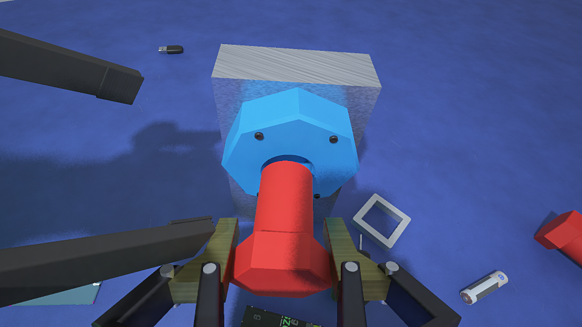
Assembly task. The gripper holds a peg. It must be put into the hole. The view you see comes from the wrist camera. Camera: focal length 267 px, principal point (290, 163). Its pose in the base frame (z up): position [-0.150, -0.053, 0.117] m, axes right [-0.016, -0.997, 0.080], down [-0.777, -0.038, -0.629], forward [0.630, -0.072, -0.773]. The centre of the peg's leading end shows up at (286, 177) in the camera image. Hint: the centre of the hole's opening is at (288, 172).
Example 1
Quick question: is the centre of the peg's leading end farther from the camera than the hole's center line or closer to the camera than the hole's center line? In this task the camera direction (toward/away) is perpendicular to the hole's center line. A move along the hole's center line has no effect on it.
Closer
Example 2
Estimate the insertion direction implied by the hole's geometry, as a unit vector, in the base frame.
[1.00, 0.00, 0.00]
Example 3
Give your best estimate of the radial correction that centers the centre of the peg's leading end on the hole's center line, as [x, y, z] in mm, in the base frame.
[0.0, -1.2, -7.2]
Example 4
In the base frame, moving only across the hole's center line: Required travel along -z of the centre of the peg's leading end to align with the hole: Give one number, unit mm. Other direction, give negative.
+7.2
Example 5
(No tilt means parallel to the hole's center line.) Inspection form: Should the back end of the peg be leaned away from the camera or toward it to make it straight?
The back end should be leaned 2° away from the camera.
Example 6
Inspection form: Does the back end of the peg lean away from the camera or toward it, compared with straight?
The back end leans 2° toward the camera.
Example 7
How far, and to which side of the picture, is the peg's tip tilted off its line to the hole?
3° to the right
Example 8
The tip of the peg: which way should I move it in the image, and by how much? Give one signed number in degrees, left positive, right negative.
3°
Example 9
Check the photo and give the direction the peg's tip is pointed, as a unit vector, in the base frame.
[1.00, -0.06, -0.03]
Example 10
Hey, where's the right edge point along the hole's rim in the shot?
(311, 172)
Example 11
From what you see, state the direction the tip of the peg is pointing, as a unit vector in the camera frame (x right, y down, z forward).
[0.04, -0.75, 0.66]
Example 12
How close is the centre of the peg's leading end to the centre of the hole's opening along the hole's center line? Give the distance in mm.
9.0 mm
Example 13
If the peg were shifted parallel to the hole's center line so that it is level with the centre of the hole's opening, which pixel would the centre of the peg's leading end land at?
(286, 164)
